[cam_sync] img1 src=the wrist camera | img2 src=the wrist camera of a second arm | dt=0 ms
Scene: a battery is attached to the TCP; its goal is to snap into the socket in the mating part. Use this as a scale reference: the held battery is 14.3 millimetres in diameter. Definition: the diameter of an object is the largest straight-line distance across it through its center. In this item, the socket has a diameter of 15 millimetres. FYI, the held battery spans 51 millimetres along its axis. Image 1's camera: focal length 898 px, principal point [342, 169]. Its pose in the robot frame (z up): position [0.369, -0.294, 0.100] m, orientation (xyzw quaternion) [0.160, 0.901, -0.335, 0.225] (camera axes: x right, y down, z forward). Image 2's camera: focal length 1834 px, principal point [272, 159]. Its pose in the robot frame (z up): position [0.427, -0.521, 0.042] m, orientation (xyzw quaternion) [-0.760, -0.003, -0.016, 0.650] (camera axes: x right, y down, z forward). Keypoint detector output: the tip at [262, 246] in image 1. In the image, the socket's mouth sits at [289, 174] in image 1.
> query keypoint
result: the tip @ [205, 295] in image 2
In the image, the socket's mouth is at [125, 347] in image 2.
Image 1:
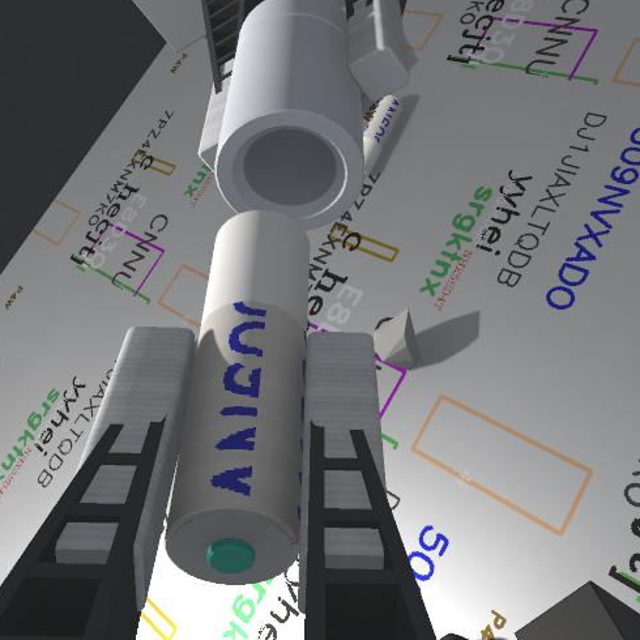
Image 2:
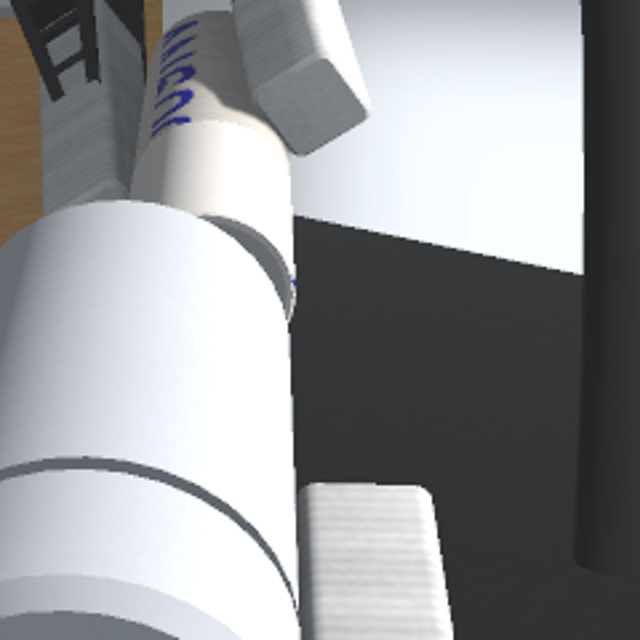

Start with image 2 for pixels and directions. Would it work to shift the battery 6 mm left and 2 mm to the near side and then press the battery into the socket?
Yes. It's already straight, so go ahead.
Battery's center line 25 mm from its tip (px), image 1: [250, 371]
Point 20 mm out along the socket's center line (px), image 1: [283, 256]
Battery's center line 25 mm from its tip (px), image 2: [212, 169]
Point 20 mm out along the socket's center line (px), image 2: [141, 229]
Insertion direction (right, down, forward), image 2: [0.01, 0.39, -0.92]
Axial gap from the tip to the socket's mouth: 12 mm
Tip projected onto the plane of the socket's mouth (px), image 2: [201, 372]
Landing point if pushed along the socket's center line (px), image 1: [267, 197]
